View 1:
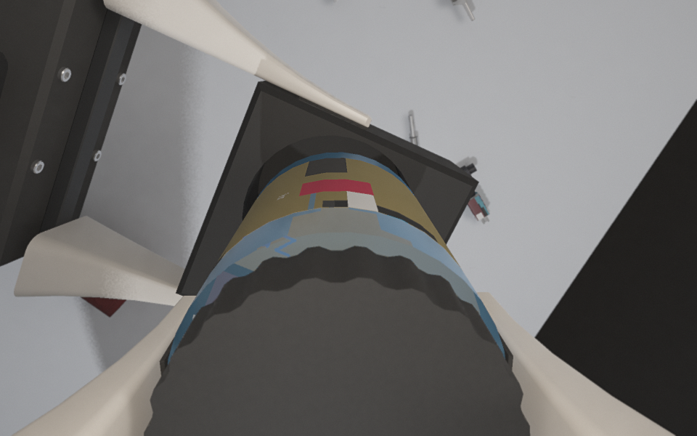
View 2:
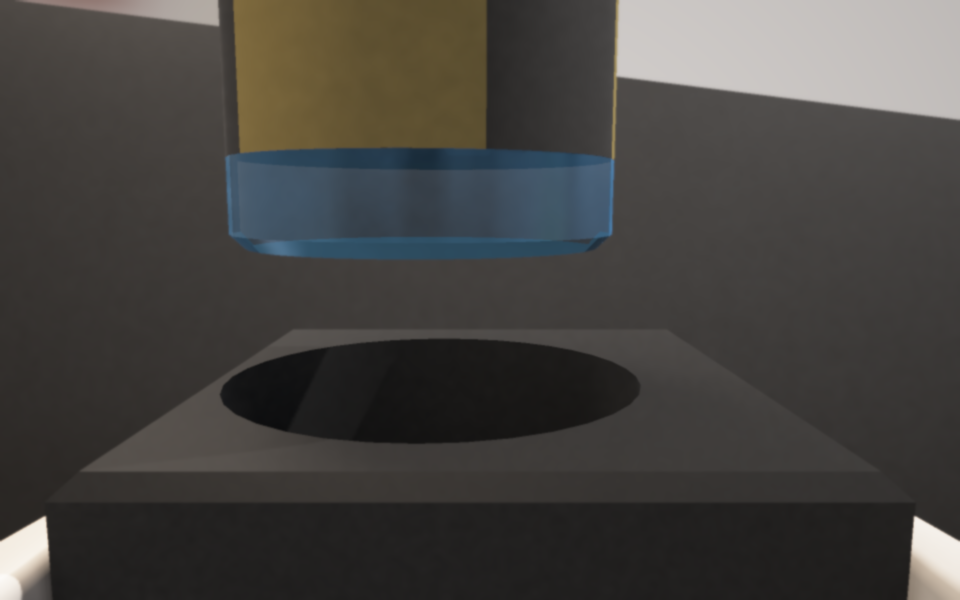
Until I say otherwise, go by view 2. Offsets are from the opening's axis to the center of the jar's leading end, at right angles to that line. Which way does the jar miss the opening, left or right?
left
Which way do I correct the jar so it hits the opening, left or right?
right
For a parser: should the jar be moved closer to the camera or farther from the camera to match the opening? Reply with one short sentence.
It should be moved closer to the camera.
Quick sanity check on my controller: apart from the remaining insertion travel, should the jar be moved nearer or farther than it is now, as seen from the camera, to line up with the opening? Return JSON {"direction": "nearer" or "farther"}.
{"direction": "nearer"}
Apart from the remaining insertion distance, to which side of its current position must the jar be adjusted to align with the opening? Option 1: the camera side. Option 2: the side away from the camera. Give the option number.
1
